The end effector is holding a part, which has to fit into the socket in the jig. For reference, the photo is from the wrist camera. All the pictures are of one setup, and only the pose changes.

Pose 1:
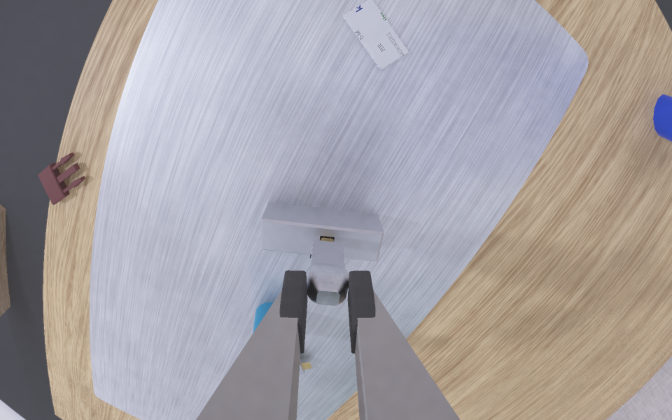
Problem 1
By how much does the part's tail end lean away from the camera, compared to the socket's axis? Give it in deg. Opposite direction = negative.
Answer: 0
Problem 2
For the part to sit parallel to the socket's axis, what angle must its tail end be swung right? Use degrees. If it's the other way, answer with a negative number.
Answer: 0
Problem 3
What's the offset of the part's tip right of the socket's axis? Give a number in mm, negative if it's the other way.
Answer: 0.0
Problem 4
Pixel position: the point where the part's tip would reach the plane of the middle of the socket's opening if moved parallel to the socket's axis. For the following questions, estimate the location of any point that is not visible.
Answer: (327, 239)

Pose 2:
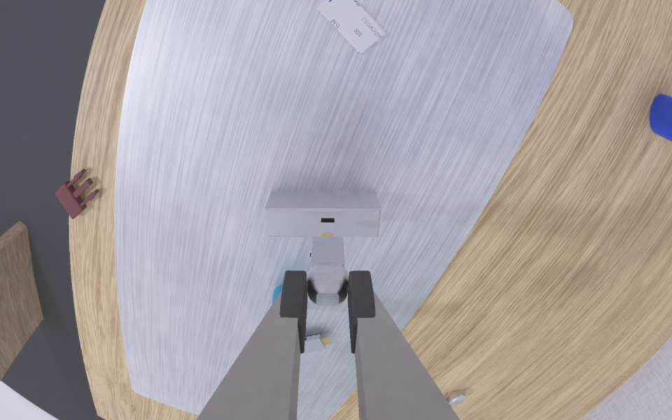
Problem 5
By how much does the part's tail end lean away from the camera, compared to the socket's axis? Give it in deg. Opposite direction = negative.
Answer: 0
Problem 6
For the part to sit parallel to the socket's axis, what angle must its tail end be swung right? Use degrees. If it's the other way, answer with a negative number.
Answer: 0
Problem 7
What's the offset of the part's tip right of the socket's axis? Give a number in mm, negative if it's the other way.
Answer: 0.0
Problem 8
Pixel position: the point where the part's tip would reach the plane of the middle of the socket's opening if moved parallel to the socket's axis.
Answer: (327, 220)
